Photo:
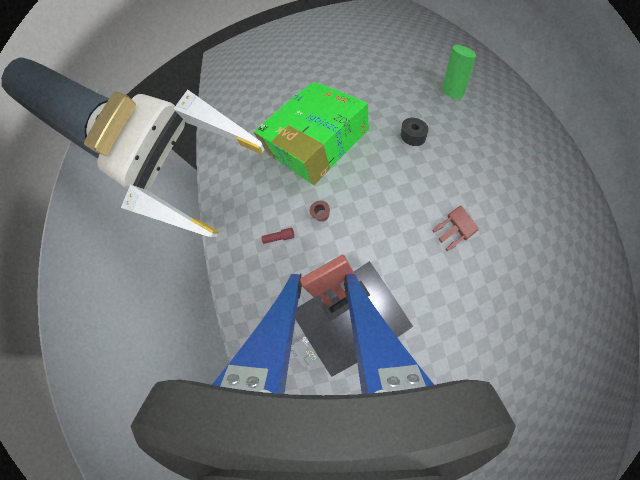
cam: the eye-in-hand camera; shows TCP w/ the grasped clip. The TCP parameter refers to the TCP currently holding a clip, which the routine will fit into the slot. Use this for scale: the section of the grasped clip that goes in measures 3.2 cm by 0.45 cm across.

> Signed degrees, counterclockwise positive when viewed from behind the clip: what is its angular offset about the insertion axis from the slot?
-4.0

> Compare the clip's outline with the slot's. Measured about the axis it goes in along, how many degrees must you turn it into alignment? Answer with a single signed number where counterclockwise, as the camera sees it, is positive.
+4.0 degrees

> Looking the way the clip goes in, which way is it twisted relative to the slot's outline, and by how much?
Clockwise, 4.0°

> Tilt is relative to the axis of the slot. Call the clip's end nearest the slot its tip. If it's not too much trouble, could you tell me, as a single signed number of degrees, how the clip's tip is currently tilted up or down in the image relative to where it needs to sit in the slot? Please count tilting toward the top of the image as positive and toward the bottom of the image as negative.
-19.3°

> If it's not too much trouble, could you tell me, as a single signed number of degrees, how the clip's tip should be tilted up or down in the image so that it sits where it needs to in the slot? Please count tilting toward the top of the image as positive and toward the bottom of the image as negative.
+19.3°

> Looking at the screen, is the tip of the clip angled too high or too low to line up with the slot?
Too low

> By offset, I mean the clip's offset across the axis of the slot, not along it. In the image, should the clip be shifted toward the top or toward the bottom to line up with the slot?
Toward the bottom

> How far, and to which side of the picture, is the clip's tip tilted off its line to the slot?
11.2° to the right

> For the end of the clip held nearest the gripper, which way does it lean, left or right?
left

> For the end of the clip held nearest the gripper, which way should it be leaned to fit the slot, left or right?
right

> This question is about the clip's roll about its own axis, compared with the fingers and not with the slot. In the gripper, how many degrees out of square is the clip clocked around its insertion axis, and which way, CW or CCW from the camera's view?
22.5° CCW

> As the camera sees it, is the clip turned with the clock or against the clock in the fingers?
against

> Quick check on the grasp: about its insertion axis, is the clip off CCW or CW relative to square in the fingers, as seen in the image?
CCW
